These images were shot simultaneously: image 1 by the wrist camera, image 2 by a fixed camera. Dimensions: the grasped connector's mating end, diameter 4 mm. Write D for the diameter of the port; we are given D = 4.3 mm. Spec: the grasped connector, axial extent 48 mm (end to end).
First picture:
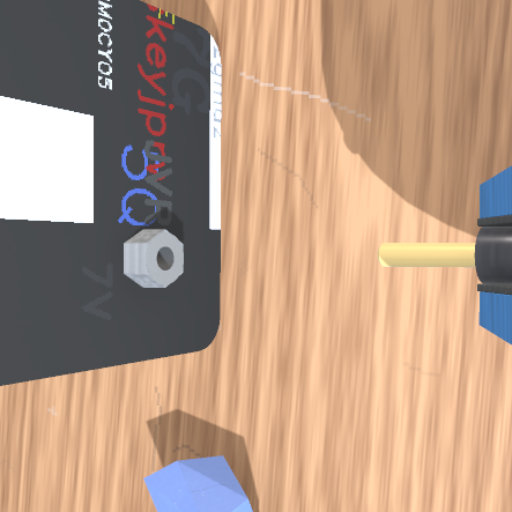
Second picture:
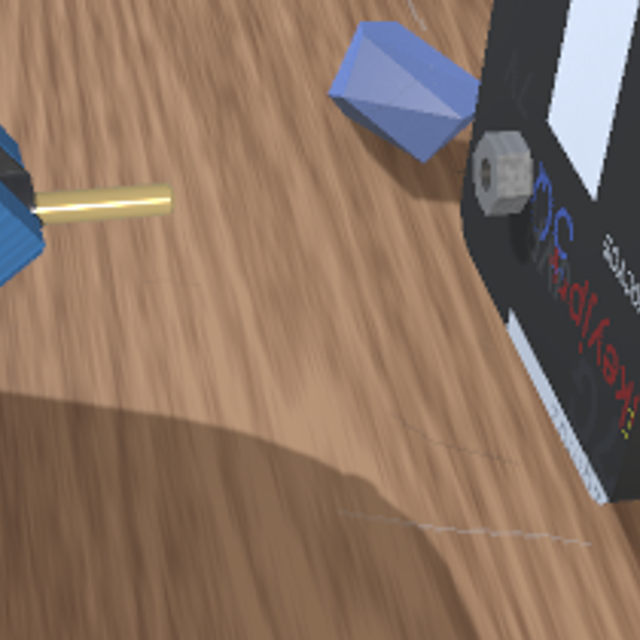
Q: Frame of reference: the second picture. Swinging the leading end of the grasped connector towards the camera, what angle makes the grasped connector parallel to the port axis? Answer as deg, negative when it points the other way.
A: 0
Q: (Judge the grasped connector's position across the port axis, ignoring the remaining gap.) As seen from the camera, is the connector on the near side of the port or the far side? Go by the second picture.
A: near
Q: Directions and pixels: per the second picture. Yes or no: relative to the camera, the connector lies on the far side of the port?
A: No
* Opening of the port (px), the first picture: (165, 258)
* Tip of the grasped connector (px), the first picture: (381, 254)
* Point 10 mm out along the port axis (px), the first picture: (214, 258)
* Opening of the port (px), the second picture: (486, 174)
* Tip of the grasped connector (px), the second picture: (172, 198)
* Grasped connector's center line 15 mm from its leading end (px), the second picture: (55, 207)
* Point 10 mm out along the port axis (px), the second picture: (412, 180)
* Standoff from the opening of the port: 41.9 mm
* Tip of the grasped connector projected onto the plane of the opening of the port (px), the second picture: (488, 173)
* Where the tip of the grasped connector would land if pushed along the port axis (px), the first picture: (162, 253)
